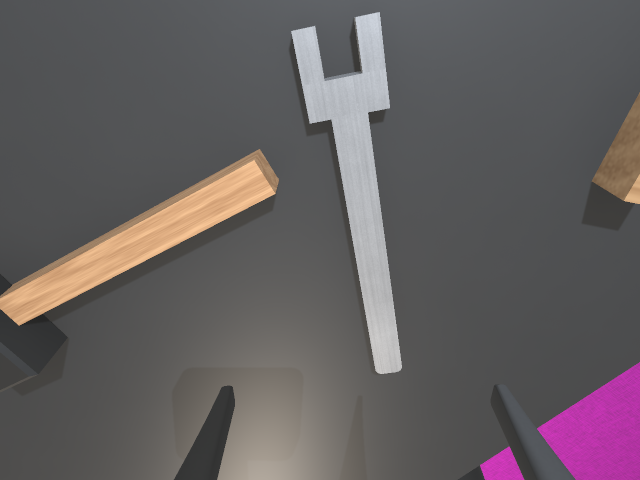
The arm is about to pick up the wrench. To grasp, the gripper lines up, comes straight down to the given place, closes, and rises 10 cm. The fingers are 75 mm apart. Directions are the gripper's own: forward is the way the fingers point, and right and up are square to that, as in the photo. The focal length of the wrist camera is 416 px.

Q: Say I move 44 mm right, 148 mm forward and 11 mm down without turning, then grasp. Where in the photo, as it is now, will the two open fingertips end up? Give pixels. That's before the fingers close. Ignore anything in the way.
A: [353, 214] and [475, 213]

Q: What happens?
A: A finger hits the wrench on the way in.

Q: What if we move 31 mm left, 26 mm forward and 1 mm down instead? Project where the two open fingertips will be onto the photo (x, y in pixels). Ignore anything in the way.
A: [159, 336] and [373, 334]

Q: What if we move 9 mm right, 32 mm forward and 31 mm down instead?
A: [281, 384] and [472, 383]

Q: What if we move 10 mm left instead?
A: [198, 394] and [456, 393]
